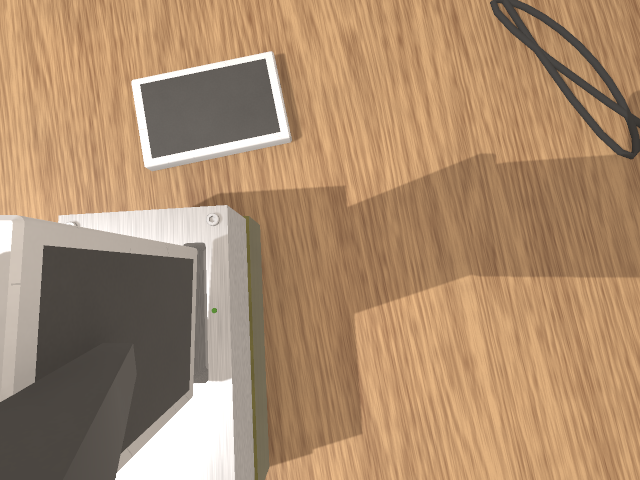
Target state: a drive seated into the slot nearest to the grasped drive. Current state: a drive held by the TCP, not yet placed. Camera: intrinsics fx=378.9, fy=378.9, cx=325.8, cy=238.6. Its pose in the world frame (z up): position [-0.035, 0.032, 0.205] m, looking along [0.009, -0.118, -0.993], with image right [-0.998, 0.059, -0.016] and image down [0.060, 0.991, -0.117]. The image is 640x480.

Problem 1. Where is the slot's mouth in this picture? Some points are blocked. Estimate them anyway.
(195, 311)
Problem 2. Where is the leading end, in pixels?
(184, 321)
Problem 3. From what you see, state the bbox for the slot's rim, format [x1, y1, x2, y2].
[182, 242, 208, 384]
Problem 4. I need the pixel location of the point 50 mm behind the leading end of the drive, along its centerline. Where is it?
(103, 352)
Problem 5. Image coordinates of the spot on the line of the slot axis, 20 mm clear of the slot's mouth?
(173, 316)
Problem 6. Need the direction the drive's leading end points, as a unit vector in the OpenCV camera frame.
[-0.02, 0.08, 1.00]
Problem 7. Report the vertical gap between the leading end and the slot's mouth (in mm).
10.3 mm
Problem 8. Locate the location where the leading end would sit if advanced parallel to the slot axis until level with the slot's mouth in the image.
(194, 318)
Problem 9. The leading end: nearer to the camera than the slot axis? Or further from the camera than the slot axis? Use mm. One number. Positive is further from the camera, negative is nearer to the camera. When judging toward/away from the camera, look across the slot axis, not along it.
0.6
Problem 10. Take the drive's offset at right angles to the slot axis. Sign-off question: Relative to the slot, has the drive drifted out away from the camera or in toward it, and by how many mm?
Out away from the camera, 0.6 mm
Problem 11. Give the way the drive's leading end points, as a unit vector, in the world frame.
[0.04, -0.04, -1.00]
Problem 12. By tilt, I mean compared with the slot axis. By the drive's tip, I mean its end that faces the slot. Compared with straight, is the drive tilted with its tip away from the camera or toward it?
It's tilted with its tip away from the camera.
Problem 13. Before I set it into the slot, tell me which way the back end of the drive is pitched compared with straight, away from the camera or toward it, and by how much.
Toward the camera by 2°
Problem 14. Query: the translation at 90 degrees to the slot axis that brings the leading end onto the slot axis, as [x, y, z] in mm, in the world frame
[-0.2, -2.7, 0.0]
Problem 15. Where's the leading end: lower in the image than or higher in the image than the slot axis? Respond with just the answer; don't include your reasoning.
lower
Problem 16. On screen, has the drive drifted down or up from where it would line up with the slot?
Down
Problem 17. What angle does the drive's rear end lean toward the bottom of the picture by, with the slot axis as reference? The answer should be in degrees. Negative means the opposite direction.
2
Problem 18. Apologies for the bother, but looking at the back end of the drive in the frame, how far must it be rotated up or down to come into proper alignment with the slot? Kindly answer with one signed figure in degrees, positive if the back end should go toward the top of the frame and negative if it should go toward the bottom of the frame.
+2°
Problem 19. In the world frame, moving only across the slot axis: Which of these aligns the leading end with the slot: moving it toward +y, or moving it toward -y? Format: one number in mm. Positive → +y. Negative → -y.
-2.7
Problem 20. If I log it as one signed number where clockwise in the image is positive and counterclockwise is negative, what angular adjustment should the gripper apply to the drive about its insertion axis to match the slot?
-3°
